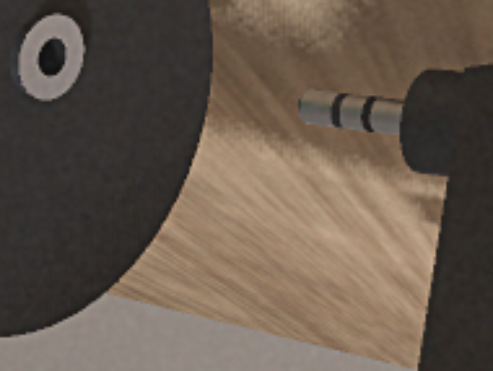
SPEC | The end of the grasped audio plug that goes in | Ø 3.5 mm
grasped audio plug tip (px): (304, 106)
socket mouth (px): (52, 57)
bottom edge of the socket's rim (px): (47, 76)
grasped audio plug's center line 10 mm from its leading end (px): (390, 116)
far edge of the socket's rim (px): (65, 59)
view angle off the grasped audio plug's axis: 56°
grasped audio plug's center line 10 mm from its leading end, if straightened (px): (393, 121)
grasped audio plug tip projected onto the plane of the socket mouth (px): (59, 64)
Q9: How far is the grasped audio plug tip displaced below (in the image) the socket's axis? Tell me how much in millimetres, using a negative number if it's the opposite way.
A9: 1
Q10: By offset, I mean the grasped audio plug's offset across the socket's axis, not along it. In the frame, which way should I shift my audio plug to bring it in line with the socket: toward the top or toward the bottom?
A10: top
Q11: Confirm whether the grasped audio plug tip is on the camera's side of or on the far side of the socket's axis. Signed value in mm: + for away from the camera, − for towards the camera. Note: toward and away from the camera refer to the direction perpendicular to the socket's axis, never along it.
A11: 1
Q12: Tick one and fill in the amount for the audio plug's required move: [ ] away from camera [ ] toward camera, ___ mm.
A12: Toward camera, 1 mm
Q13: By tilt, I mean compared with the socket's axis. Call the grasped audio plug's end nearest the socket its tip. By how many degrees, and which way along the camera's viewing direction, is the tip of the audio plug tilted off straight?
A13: 4° away from the camera
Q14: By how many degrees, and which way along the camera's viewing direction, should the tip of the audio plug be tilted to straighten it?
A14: 4° toward the camera
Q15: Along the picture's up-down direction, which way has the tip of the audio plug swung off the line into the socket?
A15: Downward
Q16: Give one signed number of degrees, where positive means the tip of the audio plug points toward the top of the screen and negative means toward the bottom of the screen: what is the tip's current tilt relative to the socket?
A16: -2
